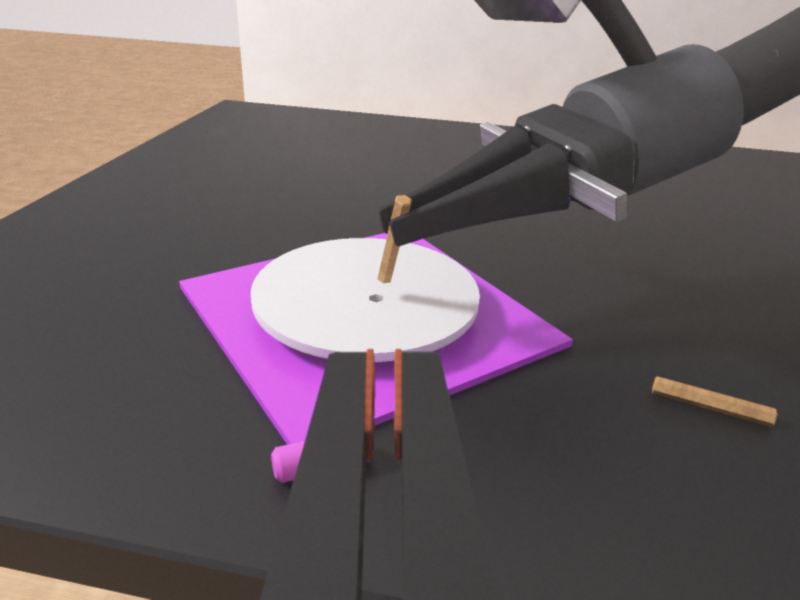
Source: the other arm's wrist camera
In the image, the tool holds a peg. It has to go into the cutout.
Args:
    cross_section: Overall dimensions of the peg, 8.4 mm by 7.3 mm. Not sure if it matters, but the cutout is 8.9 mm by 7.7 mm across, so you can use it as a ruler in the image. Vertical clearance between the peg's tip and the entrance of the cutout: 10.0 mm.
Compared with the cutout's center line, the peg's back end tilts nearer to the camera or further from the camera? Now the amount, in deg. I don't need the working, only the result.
nearer, 14.9°
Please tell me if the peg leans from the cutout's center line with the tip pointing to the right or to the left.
left
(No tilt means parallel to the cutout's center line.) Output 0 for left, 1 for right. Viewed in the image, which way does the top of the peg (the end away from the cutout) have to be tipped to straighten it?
0
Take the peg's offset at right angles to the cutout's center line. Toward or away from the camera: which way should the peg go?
Toward the camera
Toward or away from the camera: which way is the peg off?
Away from the camera
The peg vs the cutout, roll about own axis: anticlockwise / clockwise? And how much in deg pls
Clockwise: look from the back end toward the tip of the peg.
Unclear from this view: probably between 20.0° clockwise and 9.0° anticlockwise. I'd look again from closer, or from another side.
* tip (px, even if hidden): x=384, y=279
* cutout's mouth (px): x=376, y=298
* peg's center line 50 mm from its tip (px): x=402, y=202
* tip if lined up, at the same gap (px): x=376, y=281
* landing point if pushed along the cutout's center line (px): x=383, y=295
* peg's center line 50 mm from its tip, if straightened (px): x=387, y=187
